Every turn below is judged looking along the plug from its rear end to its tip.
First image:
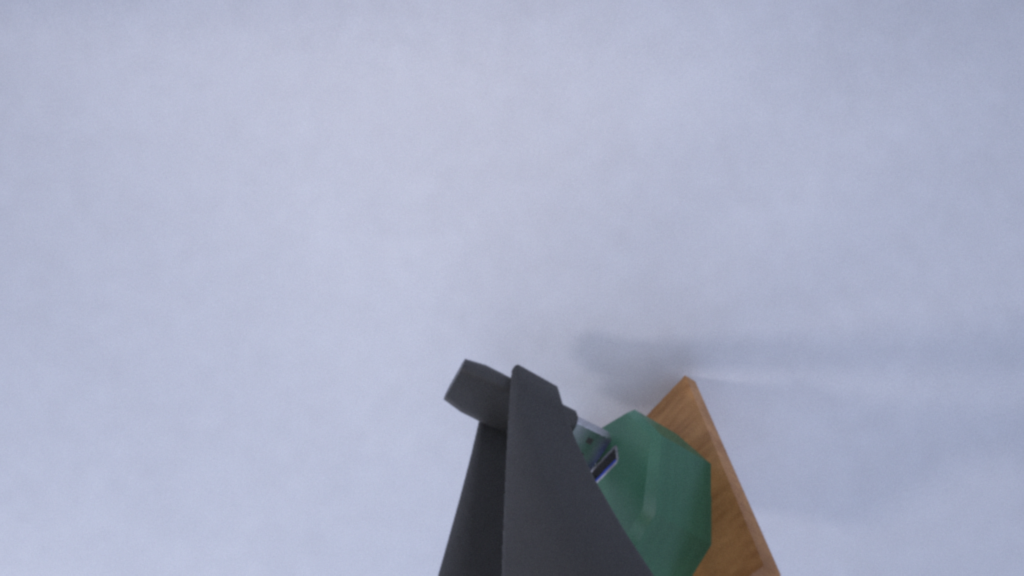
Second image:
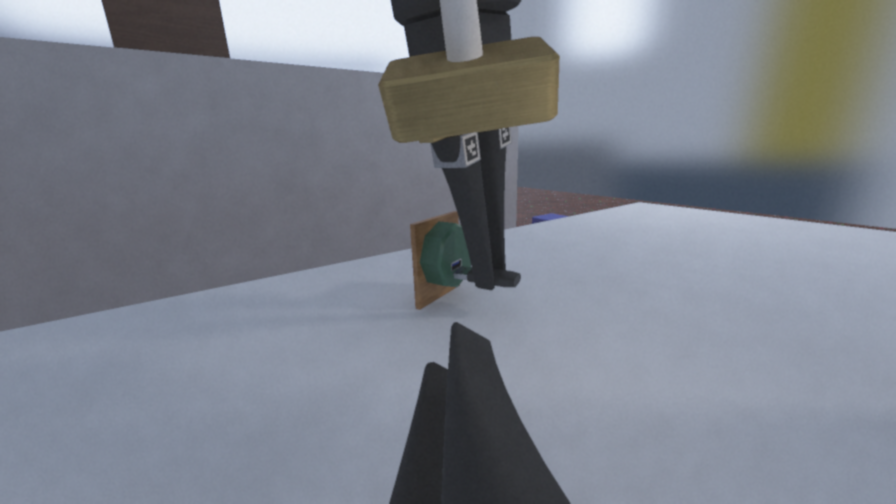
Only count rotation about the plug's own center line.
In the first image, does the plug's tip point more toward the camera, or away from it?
Away
